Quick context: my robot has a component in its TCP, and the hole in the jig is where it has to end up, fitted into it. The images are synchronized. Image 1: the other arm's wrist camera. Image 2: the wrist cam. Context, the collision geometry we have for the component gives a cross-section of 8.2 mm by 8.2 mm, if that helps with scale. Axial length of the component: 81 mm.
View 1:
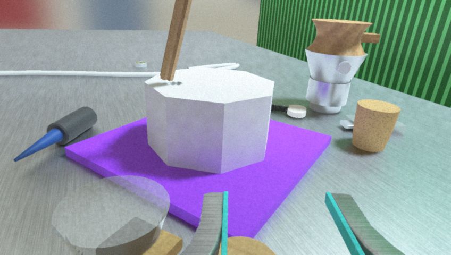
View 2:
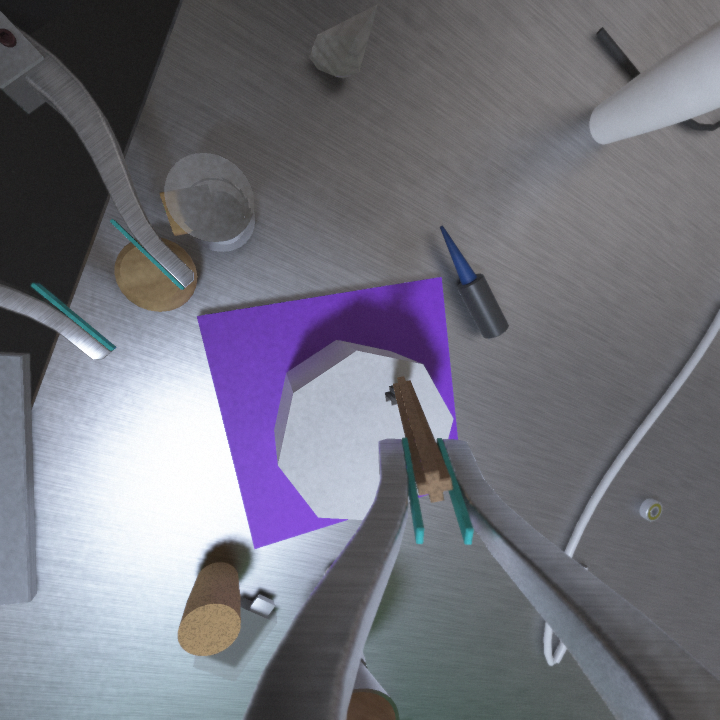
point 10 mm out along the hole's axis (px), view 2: x=403, y=400
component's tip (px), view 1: x=166, y=78
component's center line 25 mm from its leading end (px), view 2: x=408, y=404

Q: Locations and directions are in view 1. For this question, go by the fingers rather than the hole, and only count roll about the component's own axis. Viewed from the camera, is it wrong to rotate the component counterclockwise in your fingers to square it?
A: Yes

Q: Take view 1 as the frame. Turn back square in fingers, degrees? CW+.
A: +12.9°

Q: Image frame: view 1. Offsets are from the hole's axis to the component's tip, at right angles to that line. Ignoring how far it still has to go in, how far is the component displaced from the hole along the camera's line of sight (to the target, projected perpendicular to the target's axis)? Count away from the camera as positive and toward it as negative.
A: -1.6 mm
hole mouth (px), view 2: x=395, y=394
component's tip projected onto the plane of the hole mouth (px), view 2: x=399, y=383
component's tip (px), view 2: x=402, y=385
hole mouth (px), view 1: x=175, y=83
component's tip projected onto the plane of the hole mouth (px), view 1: x=166, y=83

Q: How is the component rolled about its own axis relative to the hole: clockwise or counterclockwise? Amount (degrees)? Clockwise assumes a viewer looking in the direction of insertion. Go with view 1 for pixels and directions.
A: 4.4 degrees counterclockwise

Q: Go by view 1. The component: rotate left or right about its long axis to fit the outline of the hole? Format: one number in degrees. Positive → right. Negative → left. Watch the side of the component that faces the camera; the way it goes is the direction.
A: -4.4

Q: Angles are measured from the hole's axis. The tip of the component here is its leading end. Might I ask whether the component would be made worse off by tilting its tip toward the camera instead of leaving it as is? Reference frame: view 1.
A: No

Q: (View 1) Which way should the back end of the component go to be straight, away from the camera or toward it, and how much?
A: Away from the camera, 11.1 degrees.
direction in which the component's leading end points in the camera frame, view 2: [0.02, -0.23, 0.97]

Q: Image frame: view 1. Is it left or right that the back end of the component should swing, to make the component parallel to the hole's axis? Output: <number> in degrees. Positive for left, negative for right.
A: 12.9

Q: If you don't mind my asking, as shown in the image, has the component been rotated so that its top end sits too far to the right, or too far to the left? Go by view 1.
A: Its top end sits 12.9° too far to the right.
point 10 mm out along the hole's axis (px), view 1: x=175, y=67
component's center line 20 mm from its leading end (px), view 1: x=173, y=48
